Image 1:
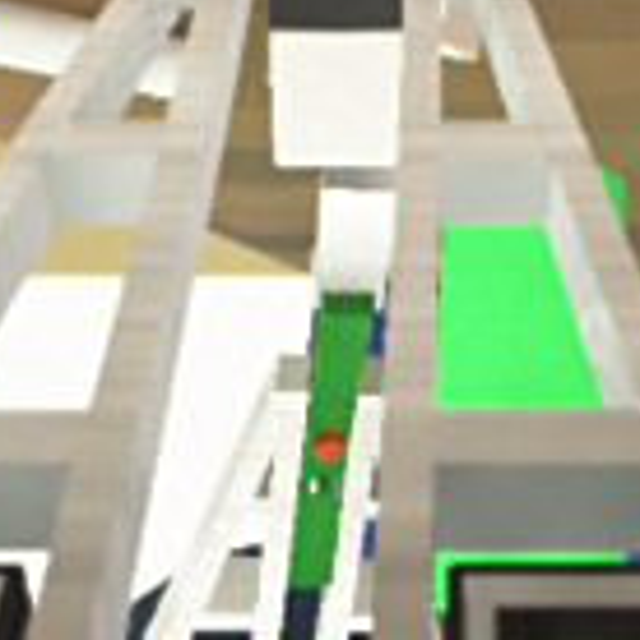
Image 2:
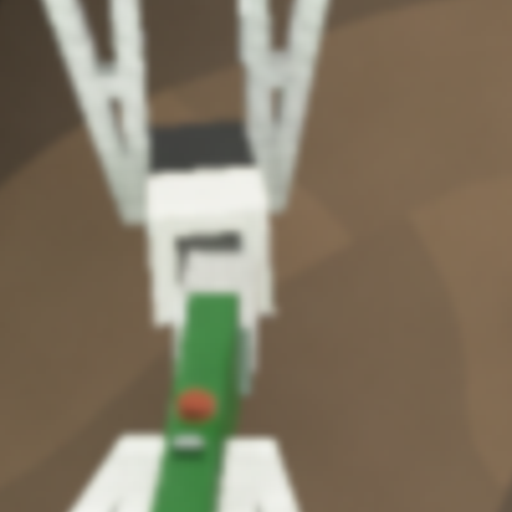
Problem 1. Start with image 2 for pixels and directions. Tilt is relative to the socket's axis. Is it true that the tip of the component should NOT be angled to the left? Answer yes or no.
no
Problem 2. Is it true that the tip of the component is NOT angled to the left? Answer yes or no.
yes
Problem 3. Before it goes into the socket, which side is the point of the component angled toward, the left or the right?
It's angled toward the right.
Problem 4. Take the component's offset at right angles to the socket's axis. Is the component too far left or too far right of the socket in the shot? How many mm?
Right, 1.3 mm
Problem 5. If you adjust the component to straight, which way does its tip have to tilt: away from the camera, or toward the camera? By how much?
Away from the camera, 6 degrees
